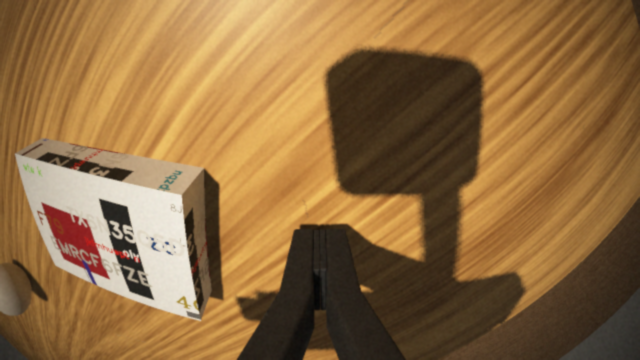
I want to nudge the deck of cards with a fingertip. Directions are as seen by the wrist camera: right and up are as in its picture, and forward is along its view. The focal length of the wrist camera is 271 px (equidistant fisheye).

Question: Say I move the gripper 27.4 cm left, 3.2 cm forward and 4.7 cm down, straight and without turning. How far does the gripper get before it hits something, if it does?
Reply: About 3.4 cm

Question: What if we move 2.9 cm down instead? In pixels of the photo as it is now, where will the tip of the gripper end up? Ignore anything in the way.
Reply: [319, 324]
